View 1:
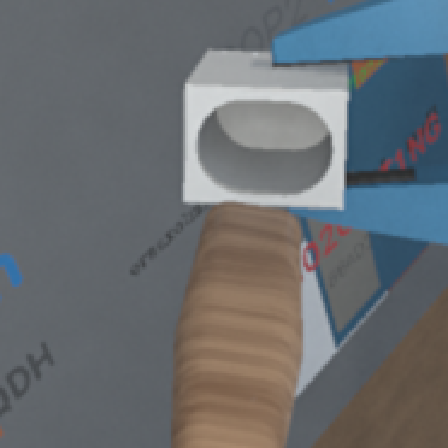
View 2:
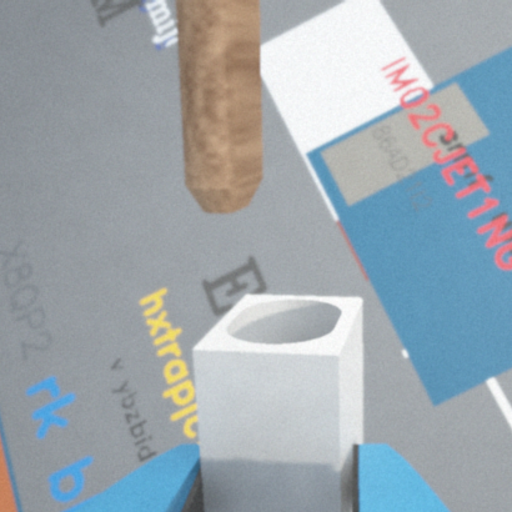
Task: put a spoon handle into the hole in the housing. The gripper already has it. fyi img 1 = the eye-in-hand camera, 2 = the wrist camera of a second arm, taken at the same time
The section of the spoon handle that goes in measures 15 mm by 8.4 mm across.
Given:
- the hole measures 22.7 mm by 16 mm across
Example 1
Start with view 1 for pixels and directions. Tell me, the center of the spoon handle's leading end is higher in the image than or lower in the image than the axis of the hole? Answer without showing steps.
Lower
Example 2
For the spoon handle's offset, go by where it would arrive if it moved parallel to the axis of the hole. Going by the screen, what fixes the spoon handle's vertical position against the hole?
Bring it higher
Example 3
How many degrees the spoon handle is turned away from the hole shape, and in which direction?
8° clockwise
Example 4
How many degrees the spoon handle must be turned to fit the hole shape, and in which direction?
8° counterclockwise
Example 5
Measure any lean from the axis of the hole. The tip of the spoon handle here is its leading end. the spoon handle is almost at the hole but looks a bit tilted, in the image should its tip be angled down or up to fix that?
its tip should be angled up.
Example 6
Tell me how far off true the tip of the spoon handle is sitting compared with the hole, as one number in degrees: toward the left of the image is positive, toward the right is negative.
3°
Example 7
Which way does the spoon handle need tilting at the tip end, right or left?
Right
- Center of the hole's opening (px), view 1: (264, 148)
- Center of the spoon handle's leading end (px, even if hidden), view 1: (252, 224)
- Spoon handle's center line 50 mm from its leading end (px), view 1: (241, 323)
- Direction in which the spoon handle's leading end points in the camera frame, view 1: [-0.04, -0.21, 0.98]
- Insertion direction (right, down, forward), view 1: [0.00, -0.24, 0.97]
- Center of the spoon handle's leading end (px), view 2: (226, 207)
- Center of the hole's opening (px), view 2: (286, 319)
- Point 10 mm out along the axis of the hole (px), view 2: (283, 254)
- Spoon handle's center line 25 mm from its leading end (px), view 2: (219, 26)
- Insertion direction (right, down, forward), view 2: [0.01, 0.96, 0.27]
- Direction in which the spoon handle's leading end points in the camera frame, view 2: [-0.02, 0.95, 0.32]
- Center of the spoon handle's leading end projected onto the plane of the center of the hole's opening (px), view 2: (232, 316)
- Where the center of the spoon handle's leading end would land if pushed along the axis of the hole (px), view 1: (259, 197)
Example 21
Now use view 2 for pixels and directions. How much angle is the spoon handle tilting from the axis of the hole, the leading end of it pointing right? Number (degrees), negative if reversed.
-1
